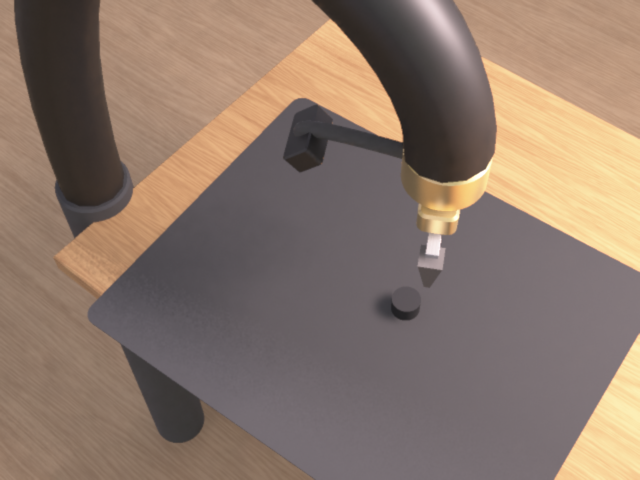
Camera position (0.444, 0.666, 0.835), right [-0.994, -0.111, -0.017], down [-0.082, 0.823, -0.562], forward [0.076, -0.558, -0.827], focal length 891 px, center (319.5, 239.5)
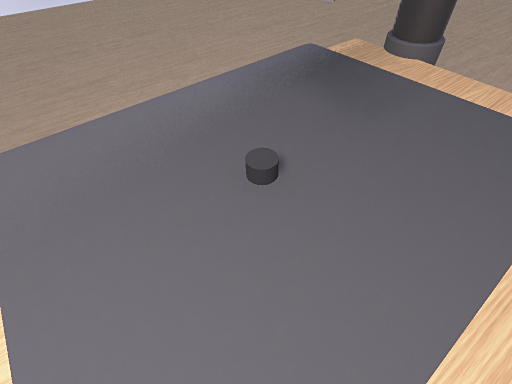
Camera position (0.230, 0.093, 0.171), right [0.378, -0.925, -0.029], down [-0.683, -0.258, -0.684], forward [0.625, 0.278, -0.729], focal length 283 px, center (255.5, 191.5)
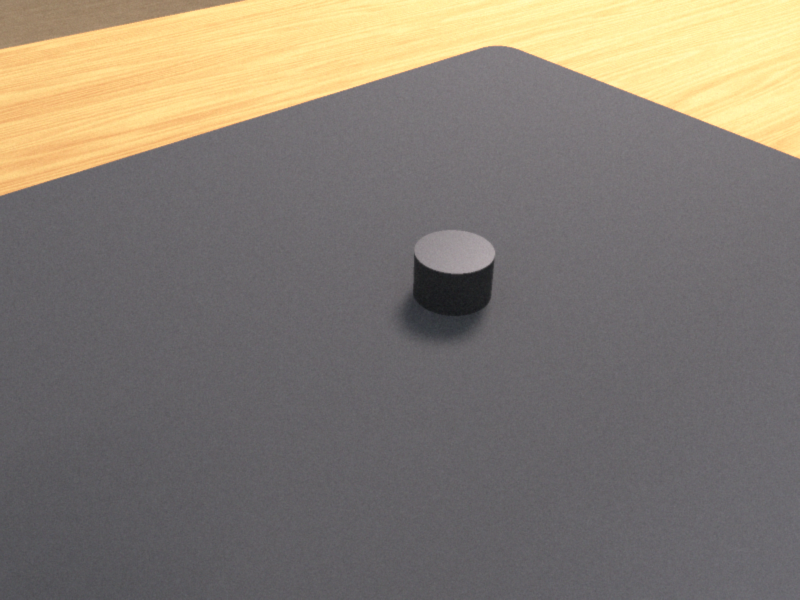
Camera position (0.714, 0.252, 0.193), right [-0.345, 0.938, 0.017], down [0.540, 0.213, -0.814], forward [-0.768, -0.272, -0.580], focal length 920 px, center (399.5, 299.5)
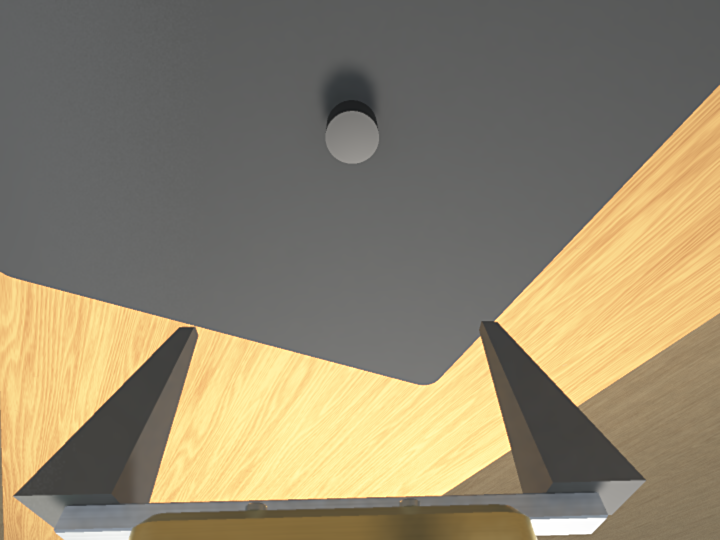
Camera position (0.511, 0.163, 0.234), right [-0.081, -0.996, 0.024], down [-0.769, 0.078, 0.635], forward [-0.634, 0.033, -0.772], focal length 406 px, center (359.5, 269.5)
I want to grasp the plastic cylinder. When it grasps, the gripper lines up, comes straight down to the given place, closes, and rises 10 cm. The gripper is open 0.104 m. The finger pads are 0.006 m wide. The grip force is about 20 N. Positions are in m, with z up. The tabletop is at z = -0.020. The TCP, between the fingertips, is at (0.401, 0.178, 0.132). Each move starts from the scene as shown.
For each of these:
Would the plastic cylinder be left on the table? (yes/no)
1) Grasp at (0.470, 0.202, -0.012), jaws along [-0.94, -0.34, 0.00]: yes
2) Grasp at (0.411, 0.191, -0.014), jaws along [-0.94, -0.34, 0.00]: yes
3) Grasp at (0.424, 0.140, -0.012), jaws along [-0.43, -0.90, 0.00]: yes
